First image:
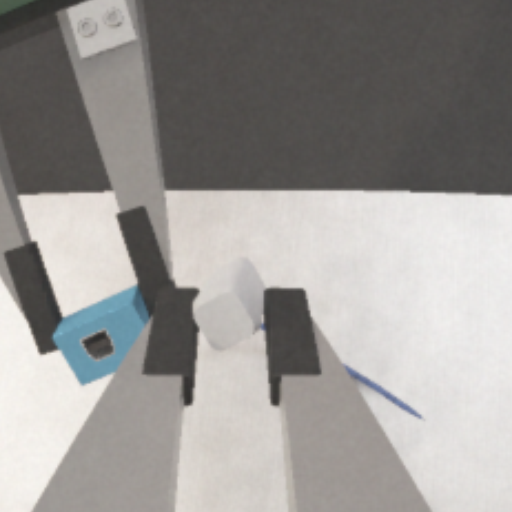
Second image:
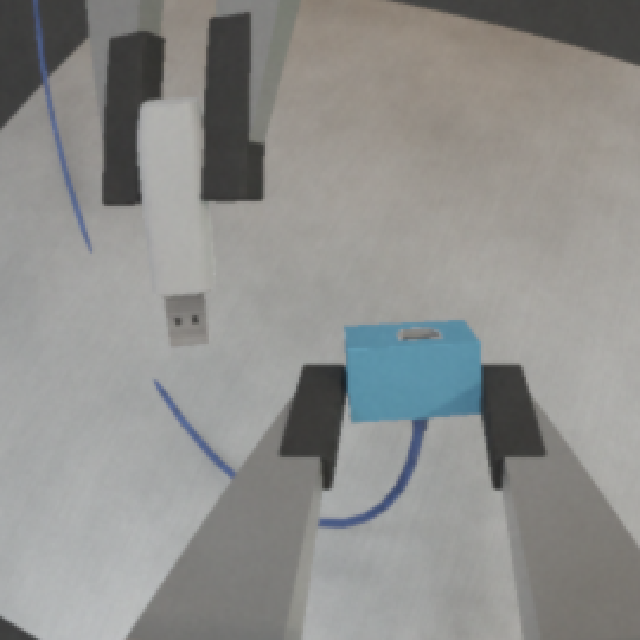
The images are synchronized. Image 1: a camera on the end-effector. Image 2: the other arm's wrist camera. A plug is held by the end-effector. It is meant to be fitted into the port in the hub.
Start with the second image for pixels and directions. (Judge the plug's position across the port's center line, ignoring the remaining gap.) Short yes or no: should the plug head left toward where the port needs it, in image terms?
No
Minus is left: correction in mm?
47.8 mm
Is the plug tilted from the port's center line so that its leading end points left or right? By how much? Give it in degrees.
Left, 1°
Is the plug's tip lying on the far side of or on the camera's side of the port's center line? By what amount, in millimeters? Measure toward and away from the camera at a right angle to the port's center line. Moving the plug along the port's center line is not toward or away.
Camera's side, 1.1 mm
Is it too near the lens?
Yes
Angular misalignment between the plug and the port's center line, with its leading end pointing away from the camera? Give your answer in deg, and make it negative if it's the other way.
10
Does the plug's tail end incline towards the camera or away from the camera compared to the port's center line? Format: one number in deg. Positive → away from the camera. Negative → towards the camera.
-10
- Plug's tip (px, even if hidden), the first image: [241, 276]
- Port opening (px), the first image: [98, 345]
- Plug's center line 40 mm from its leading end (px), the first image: [228, 311]
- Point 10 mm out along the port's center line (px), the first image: [92, 361]
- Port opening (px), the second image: [418, 334]
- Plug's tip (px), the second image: [190, 338]
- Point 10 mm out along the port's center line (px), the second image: [417, 288]
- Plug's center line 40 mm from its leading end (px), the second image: [172, 146]
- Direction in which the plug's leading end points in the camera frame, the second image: [-0.03, 0.87, 0.49]
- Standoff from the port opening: 2.9 mm
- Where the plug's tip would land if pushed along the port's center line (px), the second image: [192, 351]
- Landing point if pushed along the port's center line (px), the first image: [241, 273]
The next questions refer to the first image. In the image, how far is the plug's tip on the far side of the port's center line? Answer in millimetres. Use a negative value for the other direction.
-31.4
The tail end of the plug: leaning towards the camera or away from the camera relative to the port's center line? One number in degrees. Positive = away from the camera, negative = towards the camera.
-7
